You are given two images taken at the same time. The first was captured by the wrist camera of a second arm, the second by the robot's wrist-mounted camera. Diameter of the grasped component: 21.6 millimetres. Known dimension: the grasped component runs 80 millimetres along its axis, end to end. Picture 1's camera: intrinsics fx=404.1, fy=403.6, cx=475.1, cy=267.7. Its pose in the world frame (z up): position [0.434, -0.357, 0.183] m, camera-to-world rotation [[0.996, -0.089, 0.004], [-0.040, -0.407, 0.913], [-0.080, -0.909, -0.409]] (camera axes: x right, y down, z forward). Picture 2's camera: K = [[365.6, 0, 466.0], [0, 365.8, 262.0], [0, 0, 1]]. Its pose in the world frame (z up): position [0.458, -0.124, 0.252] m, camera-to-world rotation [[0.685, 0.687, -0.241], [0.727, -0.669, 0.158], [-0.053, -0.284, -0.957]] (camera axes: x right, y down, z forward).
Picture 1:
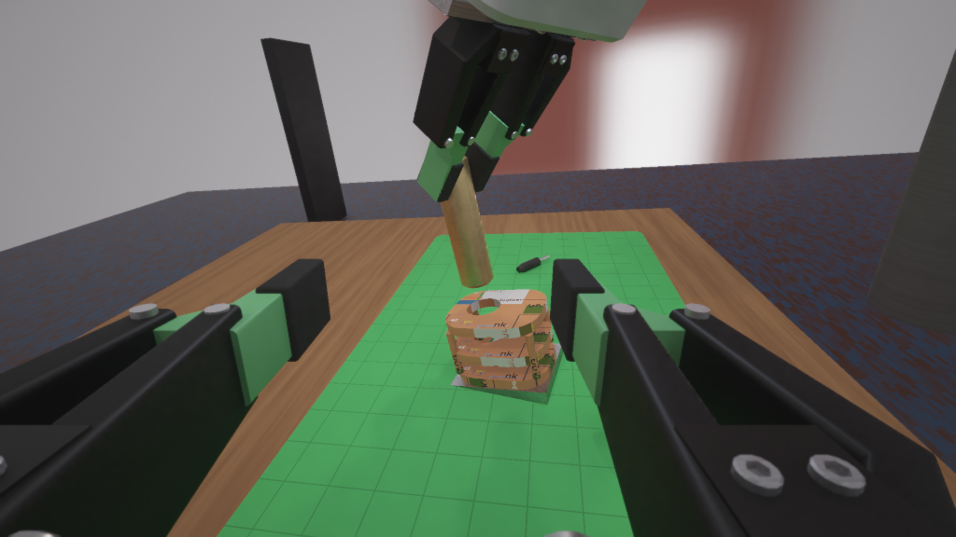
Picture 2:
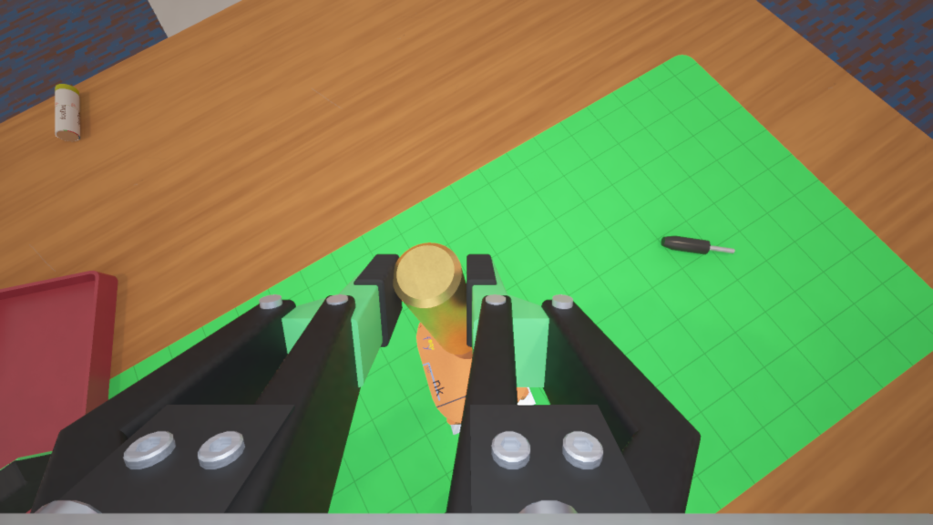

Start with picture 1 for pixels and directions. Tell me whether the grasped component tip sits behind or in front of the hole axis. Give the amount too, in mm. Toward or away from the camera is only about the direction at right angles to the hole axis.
in front, 3.1 mm

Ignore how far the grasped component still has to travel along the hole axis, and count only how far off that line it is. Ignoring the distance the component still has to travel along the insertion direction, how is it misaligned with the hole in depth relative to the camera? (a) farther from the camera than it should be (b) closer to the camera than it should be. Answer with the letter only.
b

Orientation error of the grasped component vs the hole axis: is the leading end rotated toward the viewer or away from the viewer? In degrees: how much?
away, 0.2 deg

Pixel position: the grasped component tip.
(478,282)

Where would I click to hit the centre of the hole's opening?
(483,306)

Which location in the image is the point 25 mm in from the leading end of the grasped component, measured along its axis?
(469,246)

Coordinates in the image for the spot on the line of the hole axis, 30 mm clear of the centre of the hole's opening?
(474,266)

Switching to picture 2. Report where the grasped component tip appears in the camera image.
(459,333)

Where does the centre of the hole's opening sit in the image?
(467,337)

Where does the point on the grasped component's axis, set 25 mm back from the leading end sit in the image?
(451,320)

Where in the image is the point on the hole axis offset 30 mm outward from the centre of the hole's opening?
(461,323)

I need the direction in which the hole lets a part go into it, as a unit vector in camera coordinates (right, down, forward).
[0.10, 0.41, 0.91]

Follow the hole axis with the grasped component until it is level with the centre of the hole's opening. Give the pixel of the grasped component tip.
(463,341)

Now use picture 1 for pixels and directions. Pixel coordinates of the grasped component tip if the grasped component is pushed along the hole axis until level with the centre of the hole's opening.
(484,308)

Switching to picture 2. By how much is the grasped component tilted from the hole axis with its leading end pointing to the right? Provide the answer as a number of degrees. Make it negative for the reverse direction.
0.5
